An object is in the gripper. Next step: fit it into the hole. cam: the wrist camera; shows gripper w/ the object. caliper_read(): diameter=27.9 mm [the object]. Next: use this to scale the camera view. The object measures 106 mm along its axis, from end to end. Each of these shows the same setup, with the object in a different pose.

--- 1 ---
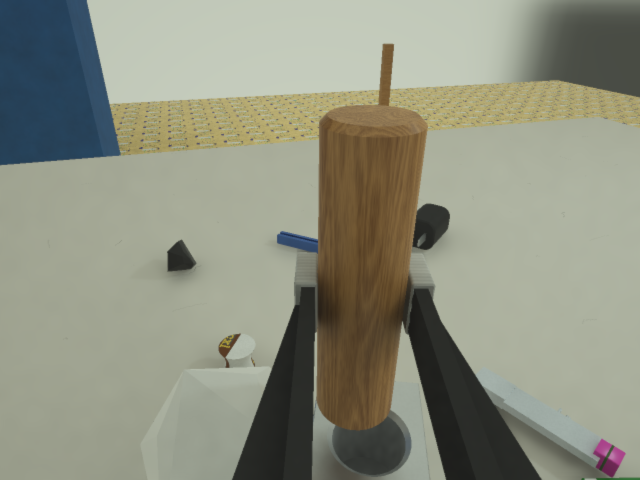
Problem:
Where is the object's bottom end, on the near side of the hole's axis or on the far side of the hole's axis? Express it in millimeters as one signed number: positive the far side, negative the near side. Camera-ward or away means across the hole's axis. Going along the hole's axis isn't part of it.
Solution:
+1
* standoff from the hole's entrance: 17 mm

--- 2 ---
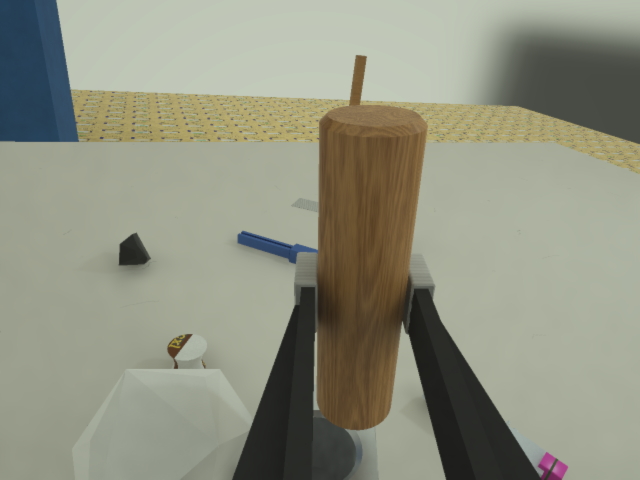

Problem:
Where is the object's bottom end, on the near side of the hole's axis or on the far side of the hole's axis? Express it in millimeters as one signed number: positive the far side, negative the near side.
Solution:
+9
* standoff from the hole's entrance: 16 mm

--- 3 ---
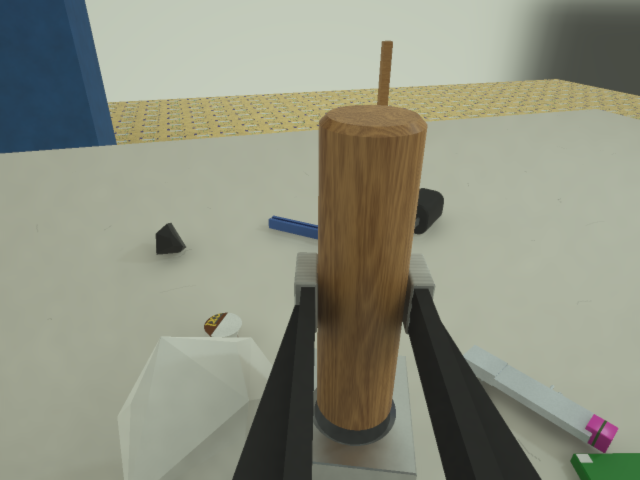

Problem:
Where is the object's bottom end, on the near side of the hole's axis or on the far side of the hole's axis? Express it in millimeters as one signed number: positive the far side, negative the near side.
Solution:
0
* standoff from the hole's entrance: 3 mm
